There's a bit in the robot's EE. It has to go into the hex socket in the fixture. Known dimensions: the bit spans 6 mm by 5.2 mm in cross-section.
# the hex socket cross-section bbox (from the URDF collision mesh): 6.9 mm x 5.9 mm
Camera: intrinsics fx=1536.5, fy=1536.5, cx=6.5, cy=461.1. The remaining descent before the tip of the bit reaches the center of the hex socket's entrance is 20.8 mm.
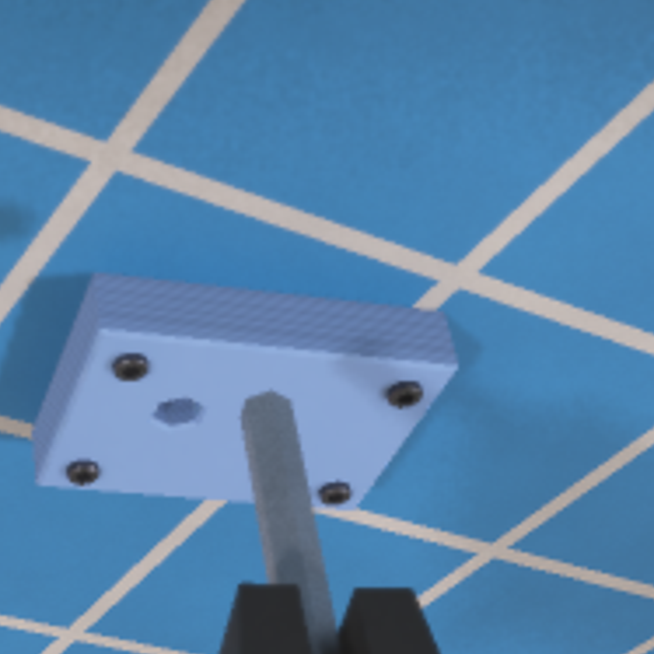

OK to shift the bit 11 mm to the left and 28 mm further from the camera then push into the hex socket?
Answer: No. Tilt the bit's rear end 7° further from the camera, pivoting on its tip. Roll it 8° clockwise, as seen from its rear end. Then make that move, and guide it straight in.
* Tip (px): (265, 406)
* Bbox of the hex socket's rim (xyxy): [154, 400, 202, 429]
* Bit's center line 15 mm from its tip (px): (284, 510)
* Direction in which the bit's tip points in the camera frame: [-0.02, -0.75, 0.66]
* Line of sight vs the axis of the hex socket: 54°
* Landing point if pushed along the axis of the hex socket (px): (239, 267)
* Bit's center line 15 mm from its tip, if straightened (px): (285, 519)
